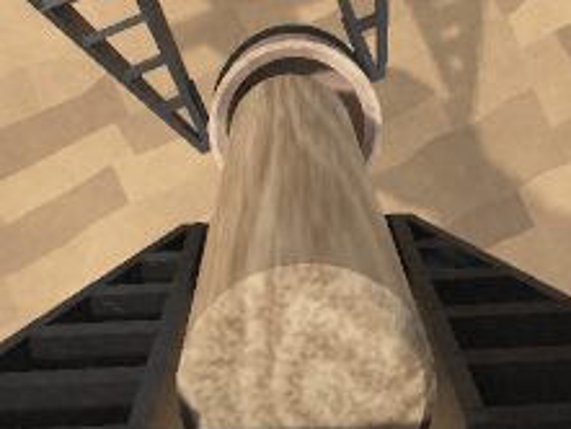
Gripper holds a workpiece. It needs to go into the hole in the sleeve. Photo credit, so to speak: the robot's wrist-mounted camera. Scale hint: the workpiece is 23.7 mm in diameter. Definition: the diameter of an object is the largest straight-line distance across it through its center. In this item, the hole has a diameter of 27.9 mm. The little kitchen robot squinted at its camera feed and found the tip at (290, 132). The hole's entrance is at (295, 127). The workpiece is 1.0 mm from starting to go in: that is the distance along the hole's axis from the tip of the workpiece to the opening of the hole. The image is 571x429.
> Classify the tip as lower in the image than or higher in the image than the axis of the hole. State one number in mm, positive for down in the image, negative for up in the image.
1
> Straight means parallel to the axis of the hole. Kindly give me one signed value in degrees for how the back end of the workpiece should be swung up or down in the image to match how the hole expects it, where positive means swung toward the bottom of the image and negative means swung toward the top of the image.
-5°
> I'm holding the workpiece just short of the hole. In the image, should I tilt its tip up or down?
Down
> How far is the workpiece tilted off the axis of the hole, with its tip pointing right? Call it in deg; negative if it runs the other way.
-1
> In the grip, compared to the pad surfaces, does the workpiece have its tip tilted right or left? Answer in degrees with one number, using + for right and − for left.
0
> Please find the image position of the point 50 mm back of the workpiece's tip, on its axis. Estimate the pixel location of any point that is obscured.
(296, 216)
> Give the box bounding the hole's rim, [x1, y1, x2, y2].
[225, 57, 365, 196]
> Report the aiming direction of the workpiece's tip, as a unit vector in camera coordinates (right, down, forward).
[-0.01, -0.13, 0.99]
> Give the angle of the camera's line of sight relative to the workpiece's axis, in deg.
14°
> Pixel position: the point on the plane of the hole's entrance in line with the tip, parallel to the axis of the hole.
(290, 131)
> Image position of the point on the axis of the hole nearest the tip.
(295, 128)
